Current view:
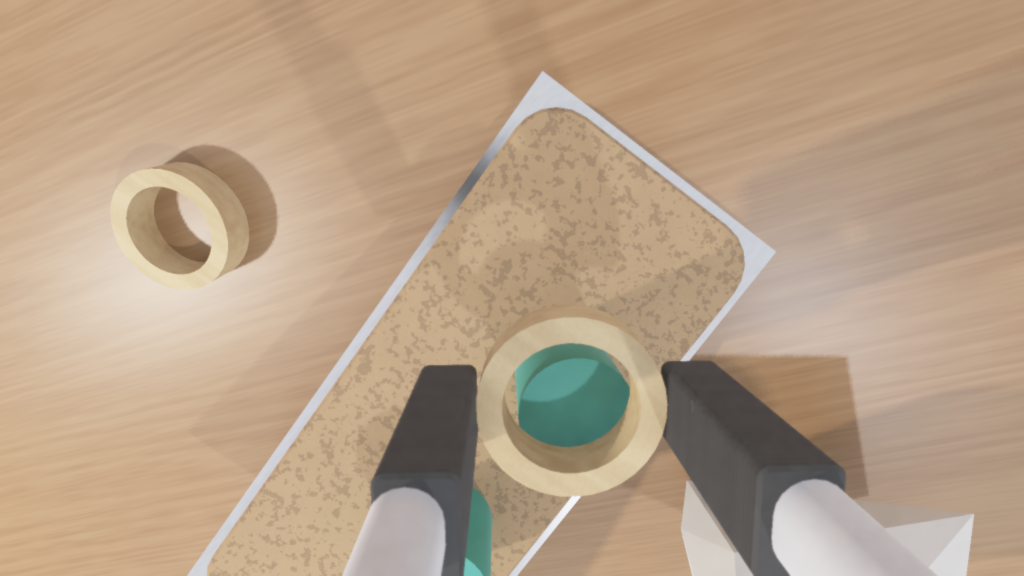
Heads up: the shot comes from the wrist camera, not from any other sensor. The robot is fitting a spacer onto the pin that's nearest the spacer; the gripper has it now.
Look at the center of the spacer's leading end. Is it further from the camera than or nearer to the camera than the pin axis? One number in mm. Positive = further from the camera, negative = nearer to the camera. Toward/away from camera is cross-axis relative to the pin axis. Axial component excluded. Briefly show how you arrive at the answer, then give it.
Leading end at [567, 388], pin at [577, 415]
Gap along the axis ≈ 2.6 mm
Pushed straight on, it lands at [565, 384]
Its miss has a component of 33.8 px nearer to the camera
Scale that way ≈ 4.69 px/mm
Offset = 33.8 / 4.69 = 7.2 mm
Answer: -7.2
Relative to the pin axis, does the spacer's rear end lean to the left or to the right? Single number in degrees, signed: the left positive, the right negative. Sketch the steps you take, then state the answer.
Leading end at [567, 388]
10 mm back along its center line: [570, 408]
If it were straight, that would be at [573, 407]
The difference has a component of 2.8 px to the left
At about 5.55 px/mm, that's 2.8 / 5.55 = 0.5 mm
Its rear end leans asin(0.5 / 10) = 3° that way, so its leading end points to the right
Answer: 3
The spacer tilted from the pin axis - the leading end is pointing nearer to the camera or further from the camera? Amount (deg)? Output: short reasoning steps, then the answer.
Leading end at [567, 388]
10 mm back along its center line: [570, 408]
If it were straight, that would be at [573, 407]
The difference has a component of 0.7 px further from the camera
At about 5.28 px/mm, that's 0.7 / 5.28 = 0.1 mm
Its rear end leans asin(0.1 / 10) = 1° that way, so its leading end points nearer to the camera
Answer: 1° nearer
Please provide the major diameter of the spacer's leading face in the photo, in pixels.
173
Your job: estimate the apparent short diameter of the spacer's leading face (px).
163
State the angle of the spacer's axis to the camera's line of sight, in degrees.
21
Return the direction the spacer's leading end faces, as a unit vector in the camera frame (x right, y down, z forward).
[0.03, -0.19, 0.98]
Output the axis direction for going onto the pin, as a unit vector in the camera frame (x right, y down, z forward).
[-0.02, -0.16, 0.99]
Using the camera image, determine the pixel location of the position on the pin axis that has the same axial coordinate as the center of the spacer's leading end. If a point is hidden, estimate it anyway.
[579, 420]
